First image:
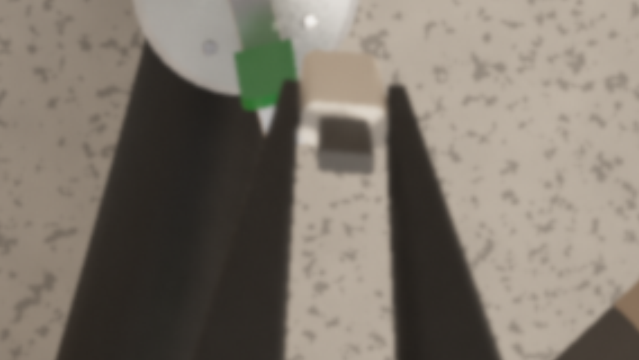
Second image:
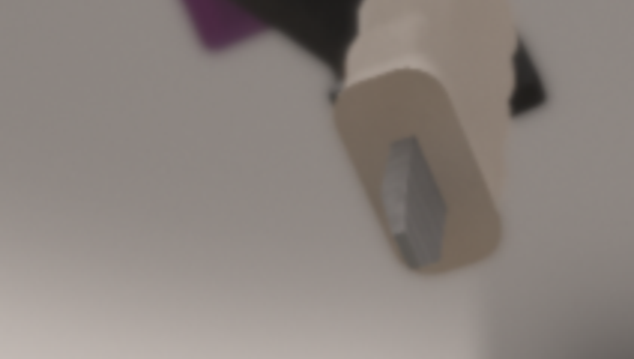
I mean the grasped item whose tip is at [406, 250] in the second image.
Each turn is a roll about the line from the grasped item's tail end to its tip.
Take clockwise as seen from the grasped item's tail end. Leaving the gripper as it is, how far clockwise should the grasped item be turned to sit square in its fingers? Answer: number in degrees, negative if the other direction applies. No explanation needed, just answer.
-2
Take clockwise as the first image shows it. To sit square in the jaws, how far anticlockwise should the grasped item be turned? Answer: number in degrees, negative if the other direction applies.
2
